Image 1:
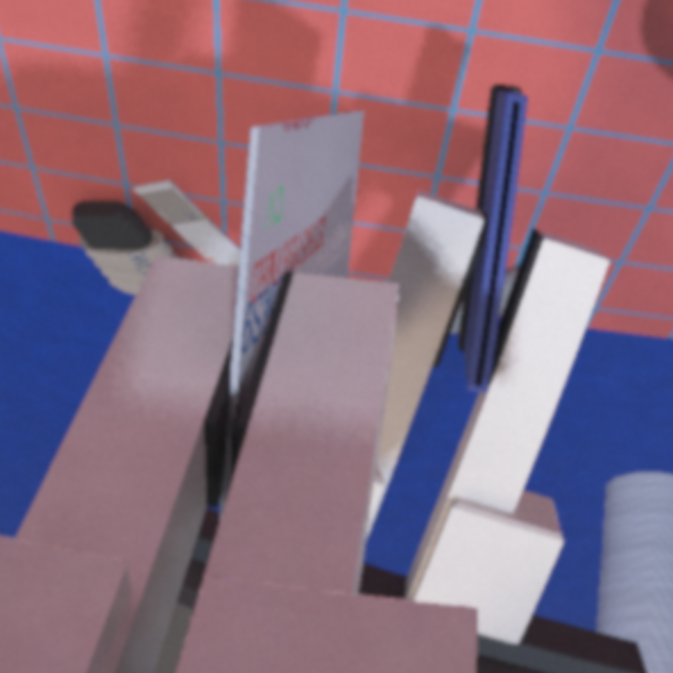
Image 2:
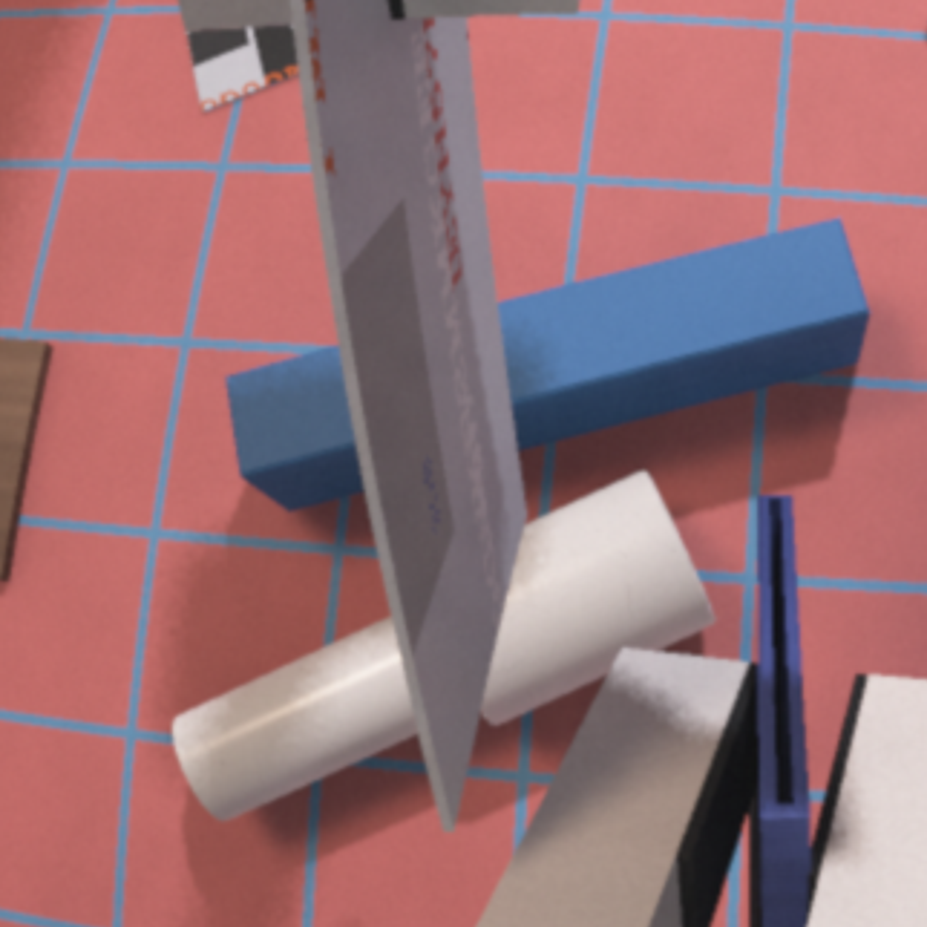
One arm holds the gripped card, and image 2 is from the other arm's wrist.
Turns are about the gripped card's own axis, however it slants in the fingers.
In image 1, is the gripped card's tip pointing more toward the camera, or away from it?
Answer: Away
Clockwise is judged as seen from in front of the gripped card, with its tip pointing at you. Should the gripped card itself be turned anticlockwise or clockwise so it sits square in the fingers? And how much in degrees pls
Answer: 0°
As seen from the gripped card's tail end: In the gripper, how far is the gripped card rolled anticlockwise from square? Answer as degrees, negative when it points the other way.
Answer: 0
